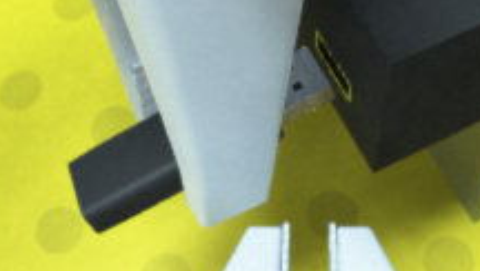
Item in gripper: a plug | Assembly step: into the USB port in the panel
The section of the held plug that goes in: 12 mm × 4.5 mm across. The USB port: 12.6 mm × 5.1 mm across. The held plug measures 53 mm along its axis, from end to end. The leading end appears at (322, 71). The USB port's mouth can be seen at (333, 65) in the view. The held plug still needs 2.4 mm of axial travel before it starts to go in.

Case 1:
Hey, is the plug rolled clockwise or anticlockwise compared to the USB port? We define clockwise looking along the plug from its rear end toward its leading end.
anticlockwise
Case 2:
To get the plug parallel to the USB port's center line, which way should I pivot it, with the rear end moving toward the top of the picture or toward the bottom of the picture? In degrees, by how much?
up, 3°
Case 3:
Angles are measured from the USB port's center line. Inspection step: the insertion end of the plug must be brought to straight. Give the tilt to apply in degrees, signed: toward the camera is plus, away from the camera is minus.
-9°
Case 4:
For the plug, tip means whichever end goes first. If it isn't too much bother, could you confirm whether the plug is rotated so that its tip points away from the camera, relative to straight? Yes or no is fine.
No
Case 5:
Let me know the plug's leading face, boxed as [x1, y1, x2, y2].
[307, 44, 337, 98]
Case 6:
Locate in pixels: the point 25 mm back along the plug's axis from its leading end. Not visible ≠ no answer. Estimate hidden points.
(206, 131)
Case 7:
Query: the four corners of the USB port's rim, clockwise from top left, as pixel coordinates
(317, 34), (349, 84), (348, 97), (317, 47)
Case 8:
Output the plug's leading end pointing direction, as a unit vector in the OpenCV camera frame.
[0.89, -0.46, -0.02]
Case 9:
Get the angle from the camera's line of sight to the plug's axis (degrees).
86°
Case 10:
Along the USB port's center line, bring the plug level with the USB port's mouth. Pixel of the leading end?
(333, 66)
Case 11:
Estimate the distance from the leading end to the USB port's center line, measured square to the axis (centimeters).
0.01 cm
